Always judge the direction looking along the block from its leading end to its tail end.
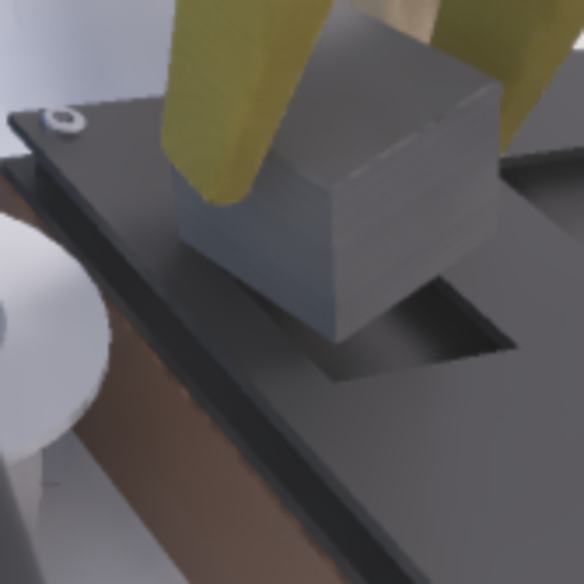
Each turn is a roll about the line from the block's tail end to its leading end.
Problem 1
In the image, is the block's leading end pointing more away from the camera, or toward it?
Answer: away
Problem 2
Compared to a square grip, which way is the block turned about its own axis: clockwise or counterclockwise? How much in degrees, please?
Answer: 11 degrees clockwise
